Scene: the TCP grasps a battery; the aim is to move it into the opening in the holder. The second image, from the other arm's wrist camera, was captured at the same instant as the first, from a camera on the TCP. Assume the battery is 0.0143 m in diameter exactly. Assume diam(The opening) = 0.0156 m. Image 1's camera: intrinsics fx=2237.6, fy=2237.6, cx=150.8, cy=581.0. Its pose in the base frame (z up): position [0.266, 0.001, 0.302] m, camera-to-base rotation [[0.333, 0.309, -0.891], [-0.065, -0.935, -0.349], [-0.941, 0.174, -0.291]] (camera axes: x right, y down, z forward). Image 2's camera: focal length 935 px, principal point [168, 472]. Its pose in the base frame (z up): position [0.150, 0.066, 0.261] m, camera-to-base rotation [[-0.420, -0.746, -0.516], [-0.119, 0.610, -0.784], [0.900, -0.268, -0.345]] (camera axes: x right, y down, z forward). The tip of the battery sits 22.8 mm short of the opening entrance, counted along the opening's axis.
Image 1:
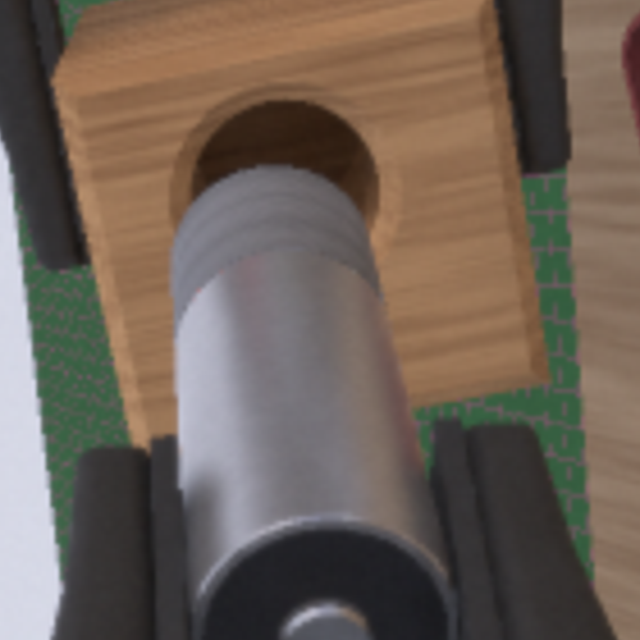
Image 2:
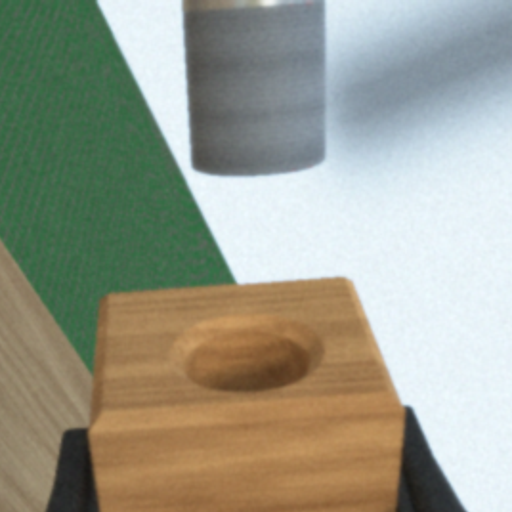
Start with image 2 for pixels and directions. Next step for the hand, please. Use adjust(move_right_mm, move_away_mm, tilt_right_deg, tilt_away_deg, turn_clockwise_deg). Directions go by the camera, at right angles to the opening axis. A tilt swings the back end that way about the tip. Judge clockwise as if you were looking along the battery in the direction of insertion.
adjust(-1.7, 0.3, 1, -11, 0)
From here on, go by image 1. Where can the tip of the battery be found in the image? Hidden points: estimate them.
[271, 259]
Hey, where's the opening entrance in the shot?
[285, 199]
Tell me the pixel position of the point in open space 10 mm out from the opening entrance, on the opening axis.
[289, 224]
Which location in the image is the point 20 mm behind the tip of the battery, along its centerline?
[288, 383]
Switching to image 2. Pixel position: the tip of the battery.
[257, 166]
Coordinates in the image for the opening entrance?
[246, 350]
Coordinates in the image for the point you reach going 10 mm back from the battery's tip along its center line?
[255, 64]
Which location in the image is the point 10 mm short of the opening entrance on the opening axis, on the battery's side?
[244, 275]
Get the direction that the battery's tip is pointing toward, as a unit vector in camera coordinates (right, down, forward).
[0.07, 0.89, 0.45]
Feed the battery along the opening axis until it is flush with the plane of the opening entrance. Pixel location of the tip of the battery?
[260, 351]
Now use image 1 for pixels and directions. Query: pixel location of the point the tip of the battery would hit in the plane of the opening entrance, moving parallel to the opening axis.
[263, 198]
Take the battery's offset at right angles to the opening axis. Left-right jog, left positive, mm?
-1.7 mm
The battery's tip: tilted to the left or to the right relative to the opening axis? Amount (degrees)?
2° left
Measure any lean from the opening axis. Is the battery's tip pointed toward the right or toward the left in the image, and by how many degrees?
Toward the left, 2°
